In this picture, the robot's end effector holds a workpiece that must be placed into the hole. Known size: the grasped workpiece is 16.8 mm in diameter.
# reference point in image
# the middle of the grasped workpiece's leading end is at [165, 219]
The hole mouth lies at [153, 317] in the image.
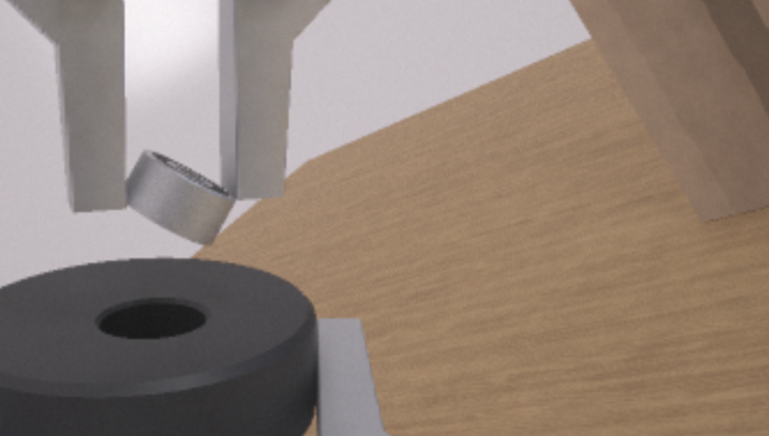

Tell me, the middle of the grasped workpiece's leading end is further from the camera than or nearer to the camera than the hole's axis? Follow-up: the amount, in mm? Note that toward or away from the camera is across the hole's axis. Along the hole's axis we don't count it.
4.0 mm nearer

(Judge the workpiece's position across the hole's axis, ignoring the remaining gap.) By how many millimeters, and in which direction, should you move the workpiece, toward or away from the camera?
4.0 mm away from the camera
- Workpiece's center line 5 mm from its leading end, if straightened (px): [165, 187]
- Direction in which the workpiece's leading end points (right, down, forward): [-0.48, 0.87, -0.12]

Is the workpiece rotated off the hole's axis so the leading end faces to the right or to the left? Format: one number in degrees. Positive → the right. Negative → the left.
-30
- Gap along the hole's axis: 17.0 mm
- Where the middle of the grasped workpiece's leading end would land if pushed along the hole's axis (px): [165, 325]

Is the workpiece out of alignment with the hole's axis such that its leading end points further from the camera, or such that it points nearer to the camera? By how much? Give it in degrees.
4 degrees nearer
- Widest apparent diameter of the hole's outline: 107 px
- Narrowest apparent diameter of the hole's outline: 38 px
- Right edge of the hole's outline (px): [206, 314]
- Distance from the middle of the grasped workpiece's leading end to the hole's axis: 4.5 mm
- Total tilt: 30 degrees
